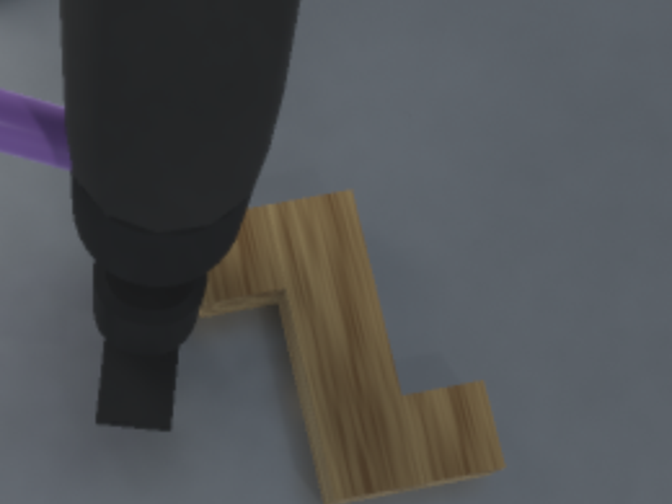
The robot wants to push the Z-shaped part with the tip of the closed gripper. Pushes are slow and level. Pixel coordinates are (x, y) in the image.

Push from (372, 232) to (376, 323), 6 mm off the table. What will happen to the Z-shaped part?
It slides along with almost no turn.
